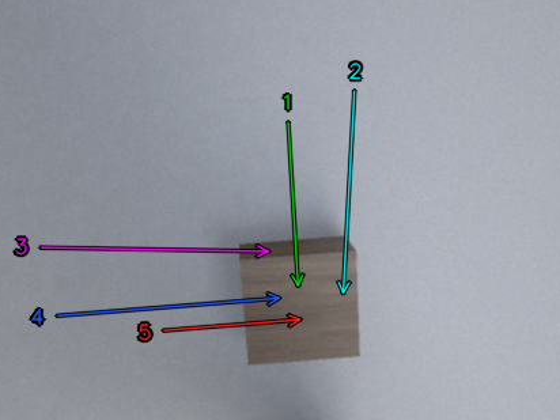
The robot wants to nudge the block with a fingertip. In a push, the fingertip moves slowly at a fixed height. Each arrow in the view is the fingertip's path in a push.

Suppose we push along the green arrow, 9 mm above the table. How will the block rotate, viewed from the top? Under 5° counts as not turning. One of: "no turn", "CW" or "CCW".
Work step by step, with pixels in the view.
The push goes from (288, 122) to (298, 285).
In the view, it goes mostly down.
The center of mass is at (298, 298). Projected to the push's height, it's at (299, 302).
The push's line passes through the center of mass.
Pushing down, through the center of mass, slides it with almost no turn.
Answer: no turn
